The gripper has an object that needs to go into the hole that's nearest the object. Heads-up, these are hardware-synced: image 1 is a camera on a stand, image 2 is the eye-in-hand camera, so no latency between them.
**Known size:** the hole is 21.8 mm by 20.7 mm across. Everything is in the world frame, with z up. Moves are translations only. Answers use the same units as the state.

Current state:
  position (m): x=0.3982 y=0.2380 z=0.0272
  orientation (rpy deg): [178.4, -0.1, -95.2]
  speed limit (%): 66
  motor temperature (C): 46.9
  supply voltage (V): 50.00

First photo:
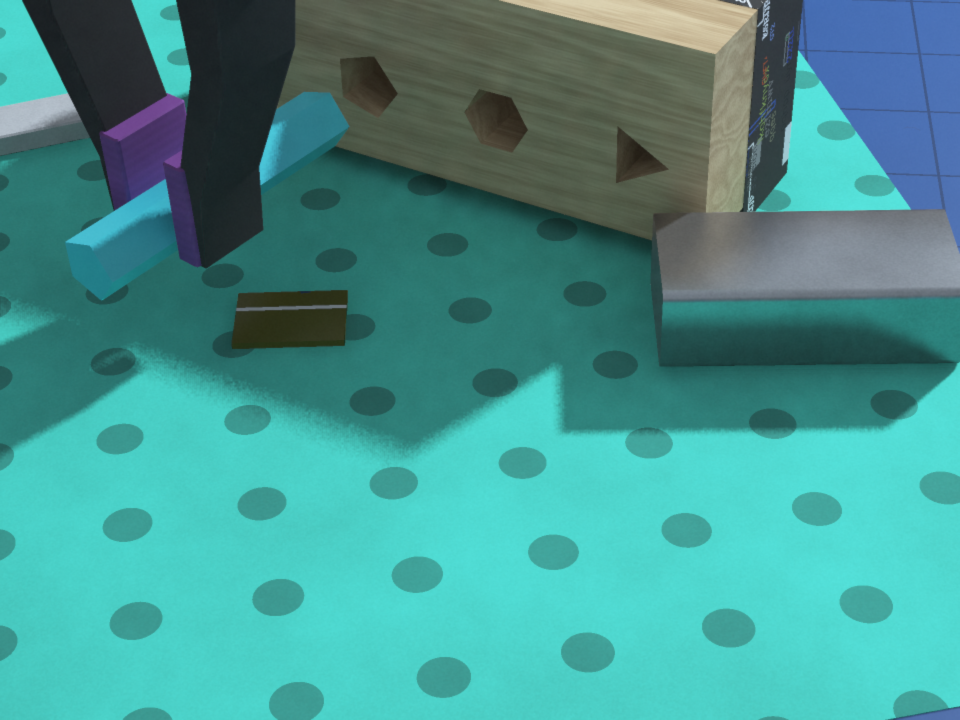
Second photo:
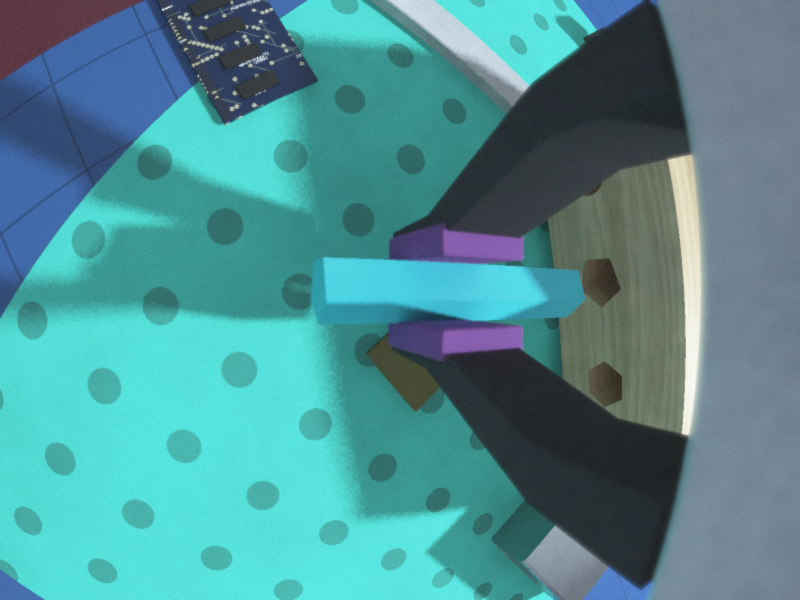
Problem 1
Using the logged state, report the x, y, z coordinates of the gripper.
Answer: x=0.3982 y=0.2380 z=0.0272
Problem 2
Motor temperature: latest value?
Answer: 46.9 C
